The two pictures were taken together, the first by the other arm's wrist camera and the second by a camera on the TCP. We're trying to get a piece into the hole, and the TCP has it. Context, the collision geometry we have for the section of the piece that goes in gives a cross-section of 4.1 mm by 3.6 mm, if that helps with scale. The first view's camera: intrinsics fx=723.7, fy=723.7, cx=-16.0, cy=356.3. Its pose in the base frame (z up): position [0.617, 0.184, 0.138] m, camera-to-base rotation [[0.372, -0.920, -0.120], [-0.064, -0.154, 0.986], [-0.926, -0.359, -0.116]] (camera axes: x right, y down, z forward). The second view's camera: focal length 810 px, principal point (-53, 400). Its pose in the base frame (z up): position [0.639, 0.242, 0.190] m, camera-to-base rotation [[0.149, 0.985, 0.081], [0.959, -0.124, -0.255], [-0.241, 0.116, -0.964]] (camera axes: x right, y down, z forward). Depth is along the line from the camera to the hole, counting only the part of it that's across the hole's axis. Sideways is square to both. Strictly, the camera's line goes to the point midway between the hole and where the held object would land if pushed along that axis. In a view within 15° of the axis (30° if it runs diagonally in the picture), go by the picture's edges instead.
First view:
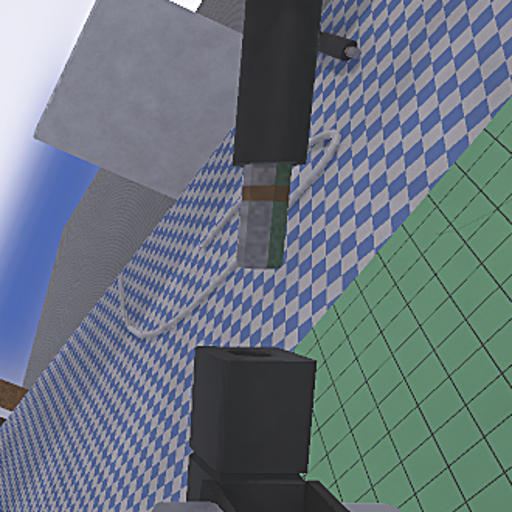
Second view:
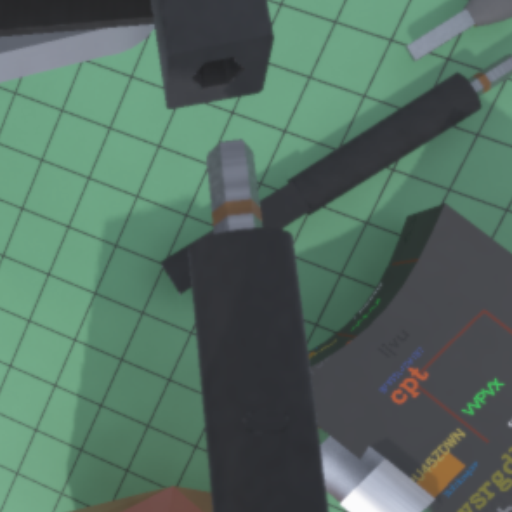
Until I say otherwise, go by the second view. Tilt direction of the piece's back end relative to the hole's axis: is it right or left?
Left
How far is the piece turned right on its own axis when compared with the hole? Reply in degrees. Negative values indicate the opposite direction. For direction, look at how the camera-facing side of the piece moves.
2
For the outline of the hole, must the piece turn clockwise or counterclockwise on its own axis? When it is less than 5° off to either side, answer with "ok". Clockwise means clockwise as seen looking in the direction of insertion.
ok
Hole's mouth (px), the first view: (252, 353)
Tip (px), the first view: (258, 268)
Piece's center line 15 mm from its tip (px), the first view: (274, 98)
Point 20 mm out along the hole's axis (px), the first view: (267, 135)
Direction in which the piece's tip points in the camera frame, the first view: [-0.02, 0.98, 0.20]
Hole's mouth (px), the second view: (217, 74)
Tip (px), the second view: (229, 149)
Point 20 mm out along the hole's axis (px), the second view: (250, 270)
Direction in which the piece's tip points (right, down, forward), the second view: [-0.01, -0.97, 0.26]
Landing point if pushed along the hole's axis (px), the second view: (216, 74)
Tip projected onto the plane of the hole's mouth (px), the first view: (252, 353)
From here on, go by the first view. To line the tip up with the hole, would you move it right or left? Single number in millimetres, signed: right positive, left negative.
0.0
